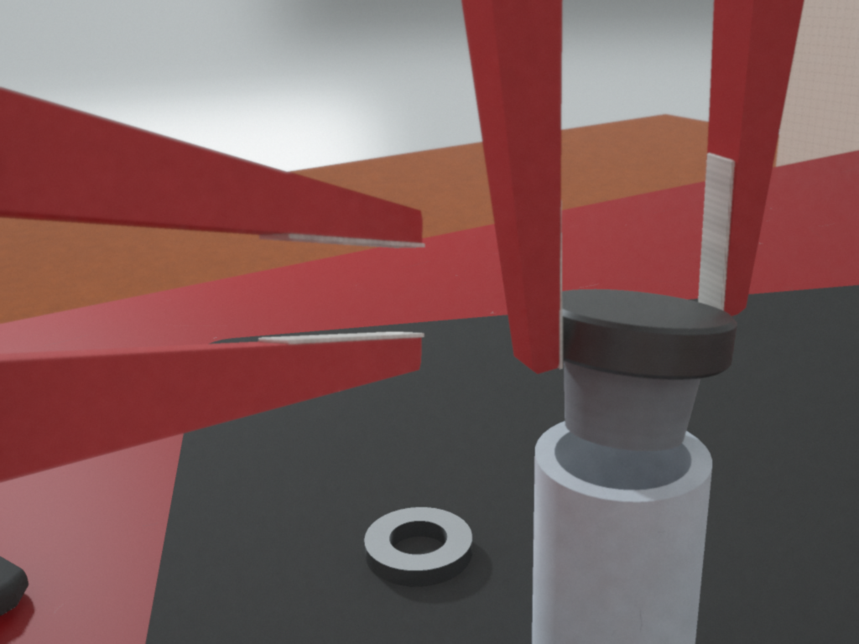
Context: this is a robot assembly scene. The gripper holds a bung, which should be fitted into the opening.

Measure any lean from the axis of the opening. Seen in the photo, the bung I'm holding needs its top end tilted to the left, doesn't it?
Yes

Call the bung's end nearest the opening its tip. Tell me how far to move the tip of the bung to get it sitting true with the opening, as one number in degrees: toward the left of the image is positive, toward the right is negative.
-4°

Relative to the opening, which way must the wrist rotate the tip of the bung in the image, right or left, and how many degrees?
Right, 4 degrees

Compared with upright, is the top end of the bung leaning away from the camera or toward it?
away

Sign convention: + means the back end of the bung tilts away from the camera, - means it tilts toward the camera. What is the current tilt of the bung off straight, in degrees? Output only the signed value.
+10

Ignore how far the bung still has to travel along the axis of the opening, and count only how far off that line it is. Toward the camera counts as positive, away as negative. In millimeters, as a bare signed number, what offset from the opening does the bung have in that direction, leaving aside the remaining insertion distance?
-4

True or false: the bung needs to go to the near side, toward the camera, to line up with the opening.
True
